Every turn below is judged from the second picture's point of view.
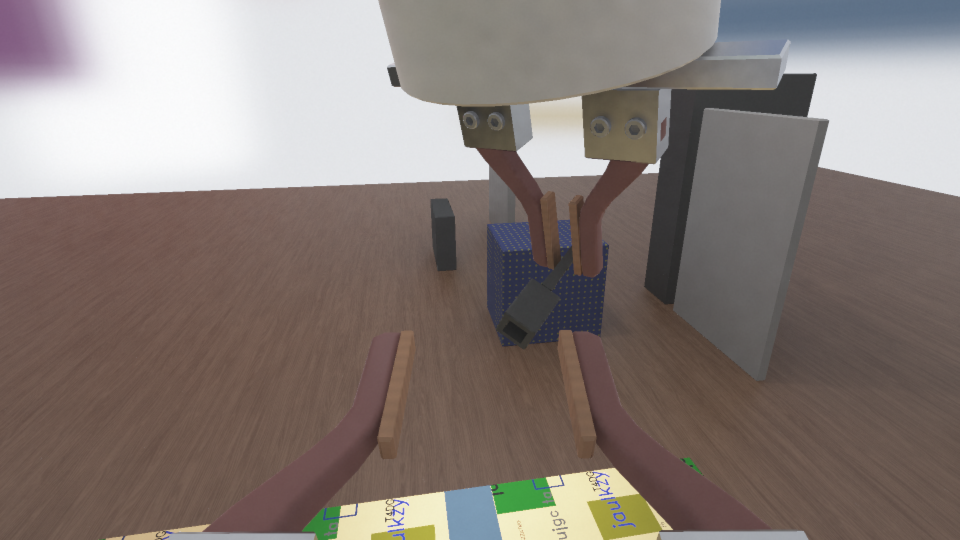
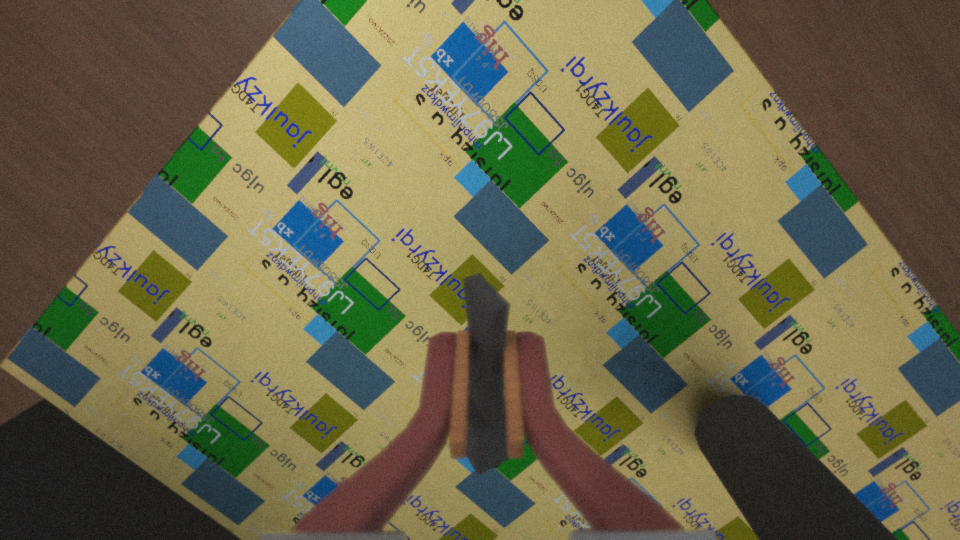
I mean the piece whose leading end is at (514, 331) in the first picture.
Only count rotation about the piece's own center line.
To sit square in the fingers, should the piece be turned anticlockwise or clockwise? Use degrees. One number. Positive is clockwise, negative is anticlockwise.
30

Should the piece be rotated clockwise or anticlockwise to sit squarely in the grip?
Clockwise
